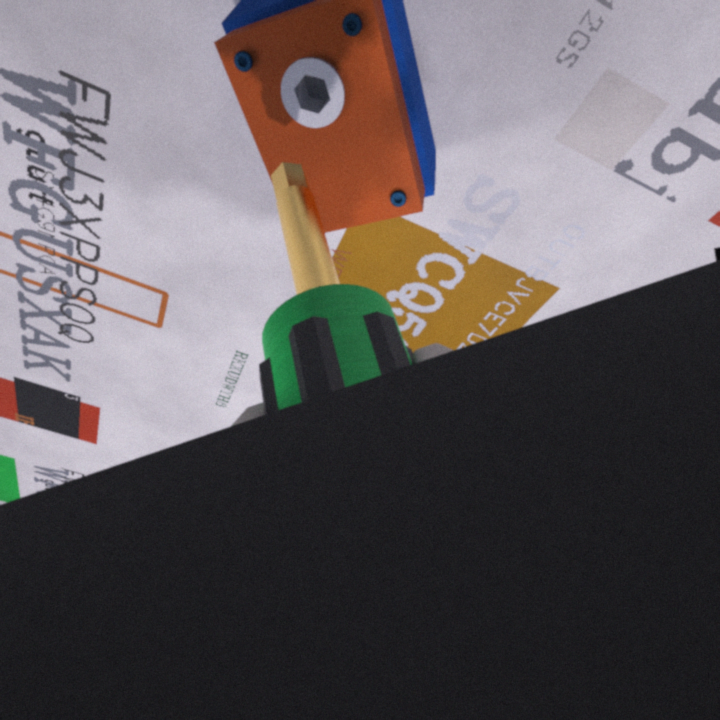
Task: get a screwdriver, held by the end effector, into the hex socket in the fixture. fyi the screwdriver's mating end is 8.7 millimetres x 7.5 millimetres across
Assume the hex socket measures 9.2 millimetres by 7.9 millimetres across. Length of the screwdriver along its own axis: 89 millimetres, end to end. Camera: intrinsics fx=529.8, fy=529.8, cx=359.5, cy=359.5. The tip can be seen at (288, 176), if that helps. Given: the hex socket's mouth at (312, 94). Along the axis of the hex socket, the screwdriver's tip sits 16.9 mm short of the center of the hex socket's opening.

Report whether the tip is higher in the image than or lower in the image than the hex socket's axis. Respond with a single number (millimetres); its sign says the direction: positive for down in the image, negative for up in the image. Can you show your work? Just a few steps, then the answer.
Tip at (288, 176), hex socket at (312, 94)
Gap along the axis ≈ 16.9 mm
Pushed straight in, it lands at (304, 150)
Its miss has a component of 56.3 px down in the image
Scale that way ≈ 4.17 px/mm
Offset = 56.3 / 4.17 = 13.5 mm
Answer: 13.5
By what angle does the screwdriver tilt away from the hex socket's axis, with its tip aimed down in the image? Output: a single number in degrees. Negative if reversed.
-11
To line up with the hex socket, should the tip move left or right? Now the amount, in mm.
3.0 mm right
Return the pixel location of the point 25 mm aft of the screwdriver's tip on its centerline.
(306, 245)
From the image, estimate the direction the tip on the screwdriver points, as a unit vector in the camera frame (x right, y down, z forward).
[-0.23, -0.78, 0.58]
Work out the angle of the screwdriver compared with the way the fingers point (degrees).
39
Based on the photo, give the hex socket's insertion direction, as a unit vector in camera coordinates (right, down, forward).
[0.14, -0.66, 0.74]
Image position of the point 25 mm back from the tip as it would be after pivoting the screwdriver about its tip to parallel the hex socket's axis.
(259, 226)
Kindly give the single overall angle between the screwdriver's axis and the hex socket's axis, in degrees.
24
